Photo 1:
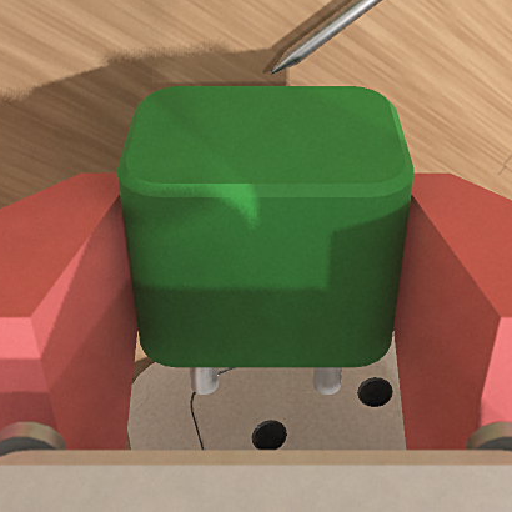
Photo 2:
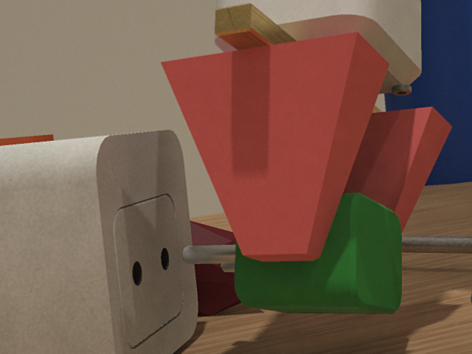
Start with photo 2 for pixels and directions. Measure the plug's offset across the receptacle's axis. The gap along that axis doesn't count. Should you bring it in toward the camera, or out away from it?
In toward the camera

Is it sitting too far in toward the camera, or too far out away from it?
Too far out away from it

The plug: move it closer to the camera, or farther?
Closer

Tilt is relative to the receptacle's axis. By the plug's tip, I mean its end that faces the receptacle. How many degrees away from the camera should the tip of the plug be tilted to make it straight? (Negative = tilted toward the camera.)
-12°

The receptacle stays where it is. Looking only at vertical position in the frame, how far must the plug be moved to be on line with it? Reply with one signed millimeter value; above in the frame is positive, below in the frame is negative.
-1 mm

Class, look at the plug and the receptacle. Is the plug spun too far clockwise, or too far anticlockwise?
clockwise
